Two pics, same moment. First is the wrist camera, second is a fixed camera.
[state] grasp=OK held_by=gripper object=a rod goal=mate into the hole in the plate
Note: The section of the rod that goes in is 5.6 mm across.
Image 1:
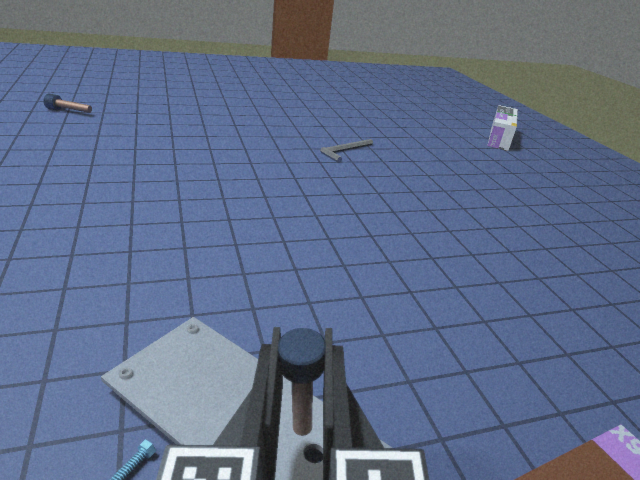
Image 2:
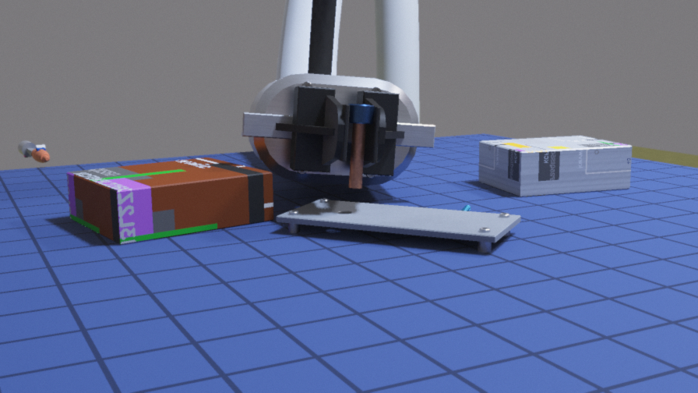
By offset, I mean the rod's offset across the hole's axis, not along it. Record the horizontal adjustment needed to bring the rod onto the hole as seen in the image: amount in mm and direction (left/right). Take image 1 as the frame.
4.7 mm right
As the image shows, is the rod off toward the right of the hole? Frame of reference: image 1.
No
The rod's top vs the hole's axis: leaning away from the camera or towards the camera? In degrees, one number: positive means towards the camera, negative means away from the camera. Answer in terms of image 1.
+5
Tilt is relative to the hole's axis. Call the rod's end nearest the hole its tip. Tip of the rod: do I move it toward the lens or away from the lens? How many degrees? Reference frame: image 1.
Toward the lens, 5°
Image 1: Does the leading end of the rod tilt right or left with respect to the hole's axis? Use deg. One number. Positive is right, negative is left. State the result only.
+5
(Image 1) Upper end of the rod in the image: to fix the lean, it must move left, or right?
right
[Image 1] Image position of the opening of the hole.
(314, 452)
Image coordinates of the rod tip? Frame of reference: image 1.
(302, 426)
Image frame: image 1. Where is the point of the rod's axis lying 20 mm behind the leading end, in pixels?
(302, 383)
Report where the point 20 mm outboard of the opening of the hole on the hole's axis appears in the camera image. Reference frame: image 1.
(322, 409)
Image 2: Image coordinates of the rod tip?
(355, 187)
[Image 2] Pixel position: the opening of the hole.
(344, 212)
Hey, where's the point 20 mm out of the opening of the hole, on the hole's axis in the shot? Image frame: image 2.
(343, 166)
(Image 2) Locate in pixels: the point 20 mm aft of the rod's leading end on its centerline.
(358, 140)
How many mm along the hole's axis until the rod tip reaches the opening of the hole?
10.7 mm
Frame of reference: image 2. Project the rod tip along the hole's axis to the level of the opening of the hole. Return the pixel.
(355, 212)
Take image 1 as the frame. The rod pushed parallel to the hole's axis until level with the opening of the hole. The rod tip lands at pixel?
(299, 449)
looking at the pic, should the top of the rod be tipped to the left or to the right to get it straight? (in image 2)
left
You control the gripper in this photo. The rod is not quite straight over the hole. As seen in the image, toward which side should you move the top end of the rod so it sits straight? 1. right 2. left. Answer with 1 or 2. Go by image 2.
2
